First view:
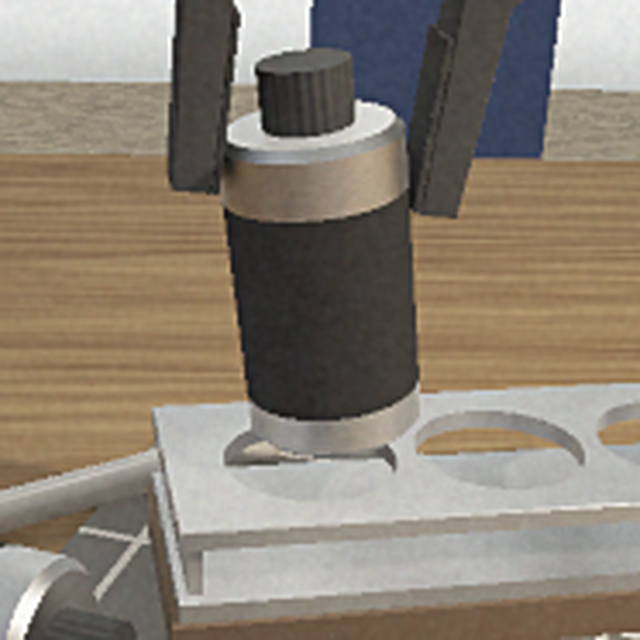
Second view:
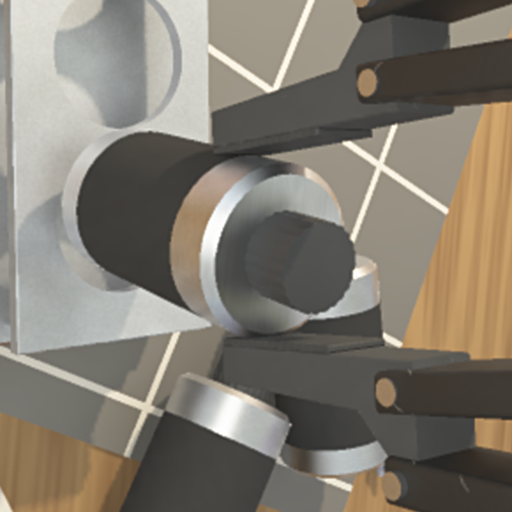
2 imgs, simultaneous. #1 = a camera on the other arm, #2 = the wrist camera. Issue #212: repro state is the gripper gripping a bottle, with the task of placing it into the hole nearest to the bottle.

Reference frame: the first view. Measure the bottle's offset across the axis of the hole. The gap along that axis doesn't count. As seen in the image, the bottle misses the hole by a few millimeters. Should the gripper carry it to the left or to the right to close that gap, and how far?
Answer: To the left, 5 mm

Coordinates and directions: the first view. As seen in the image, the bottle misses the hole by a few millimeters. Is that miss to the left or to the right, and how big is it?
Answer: To the right, 5 mm

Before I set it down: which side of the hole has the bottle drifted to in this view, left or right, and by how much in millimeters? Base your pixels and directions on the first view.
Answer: Right, 5 millimeters

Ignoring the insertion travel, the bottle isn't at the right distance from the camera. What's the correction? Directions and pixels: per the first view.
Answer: Bring it closer to the camera.

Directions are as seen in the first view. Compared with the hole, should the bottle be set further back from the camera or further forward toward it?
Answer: Further forward

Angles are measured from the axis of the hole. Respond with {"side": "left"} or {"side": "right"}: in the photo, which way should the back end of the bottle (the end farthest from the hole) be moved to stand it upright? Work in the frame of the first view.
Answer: {"side": "right"}

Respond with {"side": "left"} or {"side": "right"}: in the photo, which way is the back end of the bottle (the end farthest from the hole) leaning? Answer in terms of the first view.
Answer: {"side": "left"}

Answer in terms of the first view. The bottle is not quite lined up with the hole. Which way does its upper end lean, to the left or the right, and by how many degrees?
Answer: To the left, 7.5°
